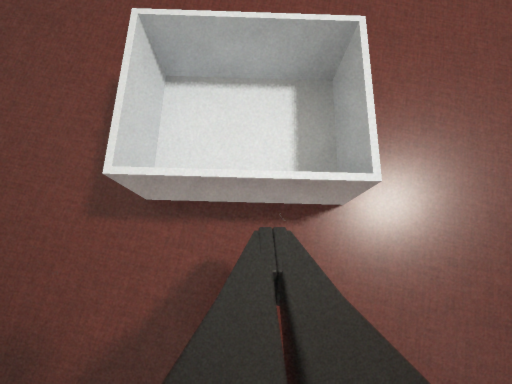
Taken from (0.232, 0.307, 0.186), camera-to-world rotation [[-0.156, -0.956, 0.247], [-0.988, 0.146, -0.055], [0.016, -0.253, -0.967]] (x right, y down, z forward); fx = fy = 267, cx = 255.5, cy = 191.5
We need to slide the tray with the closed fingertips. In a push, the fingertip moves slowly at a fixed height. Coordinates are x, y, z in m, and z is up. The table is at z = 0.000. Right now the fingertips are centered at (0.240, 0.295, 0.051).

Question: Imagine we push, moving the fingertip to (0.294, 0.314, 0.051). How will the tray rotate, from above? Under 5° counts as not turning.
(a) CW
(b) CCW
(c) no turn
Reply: a

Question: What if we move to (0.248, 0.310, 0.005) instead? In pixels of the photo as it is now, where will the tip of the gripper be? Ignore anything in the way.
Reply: (242, 239)

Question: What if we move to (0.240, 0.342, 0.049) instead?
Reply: (179, 258)
